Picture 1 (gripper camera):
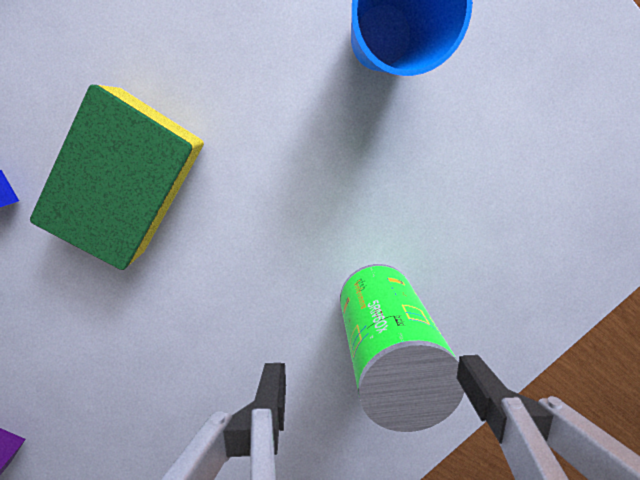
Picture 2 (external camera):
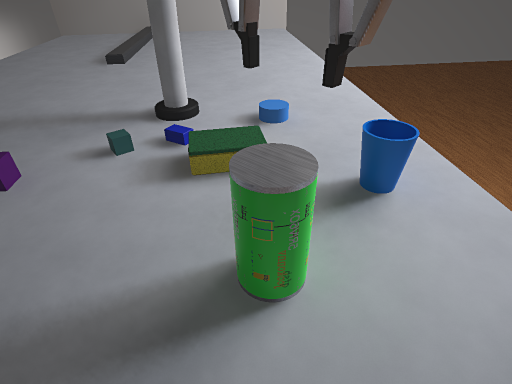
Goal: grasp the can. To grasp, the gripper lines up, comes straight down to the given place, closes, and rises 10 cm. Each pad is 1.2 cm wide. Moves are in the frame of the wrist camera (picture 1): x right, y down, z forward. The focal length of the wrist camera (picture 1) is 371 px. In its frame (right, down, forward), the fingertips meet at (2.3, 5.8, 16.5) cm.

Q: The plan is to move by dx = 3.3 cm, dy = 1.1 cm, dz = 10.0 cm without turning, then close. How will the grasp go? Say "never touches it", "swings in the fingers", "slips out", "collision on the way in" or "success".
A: success
